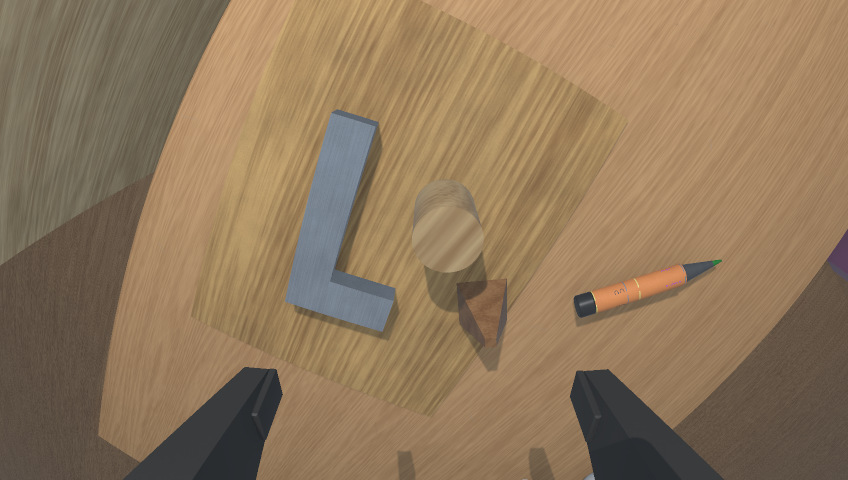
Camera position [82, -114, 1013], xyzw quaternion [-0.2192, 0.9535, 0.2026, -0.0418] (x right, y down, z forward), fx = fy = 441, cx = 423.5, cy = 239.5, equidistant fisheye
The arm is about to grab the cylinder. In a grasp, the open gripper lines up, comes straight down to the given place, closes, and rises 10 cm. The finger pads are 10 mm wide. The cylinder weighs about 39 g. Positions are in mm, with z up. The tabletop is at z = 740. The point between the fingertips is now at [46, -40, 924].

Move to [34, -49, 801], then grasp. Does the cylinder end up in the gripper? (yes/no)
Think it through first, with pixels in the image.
Open fingertips: [376, 214] and [534, 215]
Their height above the table: 61 mm
Way in: clear.
Between the pads: nothing. They close 8 mm short of it.
Answer: no

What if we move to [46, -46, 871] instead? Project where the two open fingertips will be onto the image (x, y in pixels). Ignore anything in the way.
[324, 275] and [544, 276]

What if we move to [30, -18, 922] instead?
[312, 437] and [569, 436]

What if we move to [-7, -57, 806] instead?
[454, 237] and [604, 238]

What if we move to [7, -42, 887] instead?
[411, 347] and [626, 341]
